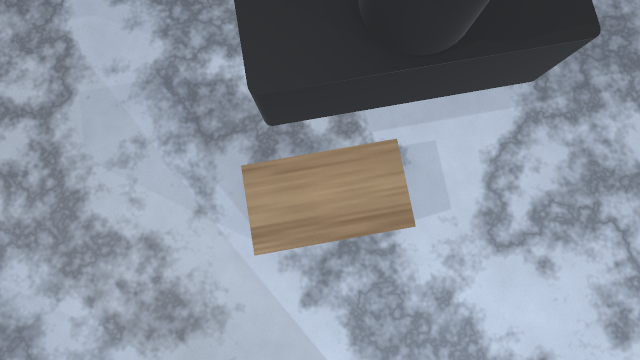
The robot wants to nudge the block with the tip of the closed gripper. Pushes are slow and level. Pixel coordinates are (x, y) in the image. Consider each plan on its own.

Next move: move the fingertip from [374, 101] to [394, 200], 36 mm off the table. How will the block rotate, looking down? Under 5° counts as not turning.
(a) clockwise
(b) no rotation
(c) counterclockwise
a

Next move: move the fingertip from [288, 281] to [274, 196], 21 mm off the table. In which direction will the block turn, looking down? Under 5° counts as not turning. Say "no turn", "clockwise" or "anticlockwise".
clockwise

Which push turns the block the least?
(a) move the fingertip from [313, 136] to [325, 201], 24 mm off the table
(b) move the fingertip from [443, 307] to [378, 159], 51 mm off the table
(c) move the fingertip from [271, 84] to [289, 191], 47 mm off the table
(a)
